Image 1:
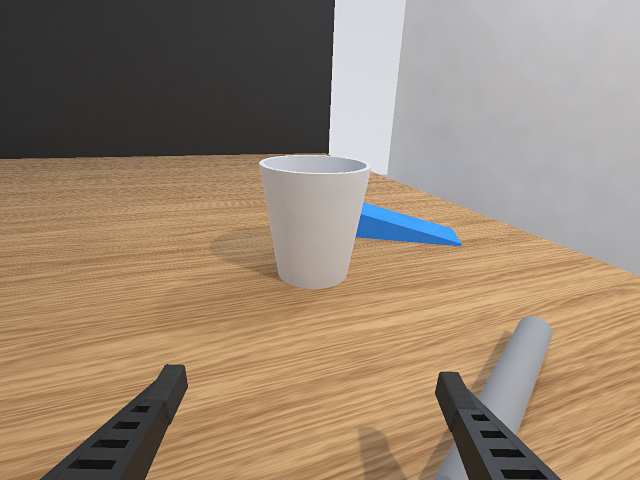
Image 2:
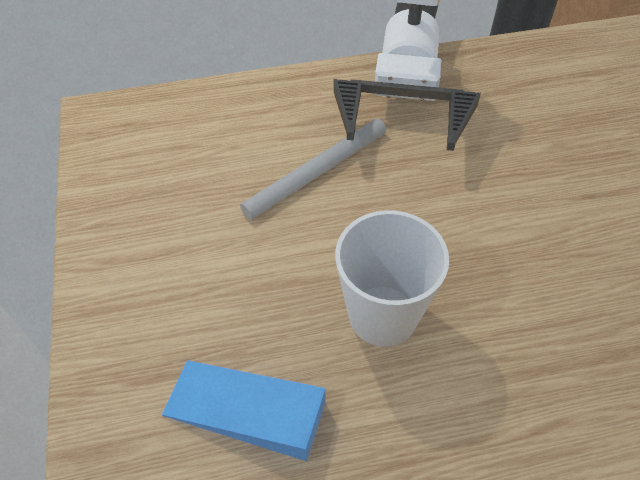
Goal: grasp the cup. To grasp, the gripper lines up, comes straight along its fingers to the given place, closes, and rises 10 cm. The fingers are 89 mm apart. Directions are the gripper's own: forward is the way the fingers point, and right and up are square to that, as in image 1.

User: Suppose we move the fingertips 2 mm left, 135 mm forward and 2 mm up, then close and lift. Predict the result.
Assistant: A finger catches its edge, and pushes it aside.

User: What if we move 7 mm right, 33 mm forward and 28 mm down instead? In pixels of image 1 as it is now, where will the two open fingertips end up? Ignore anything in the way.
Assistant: [233, 368] and [418, 373]

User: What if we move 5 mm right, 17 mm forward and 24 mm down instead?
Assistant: [219, 388] and [425, 393]
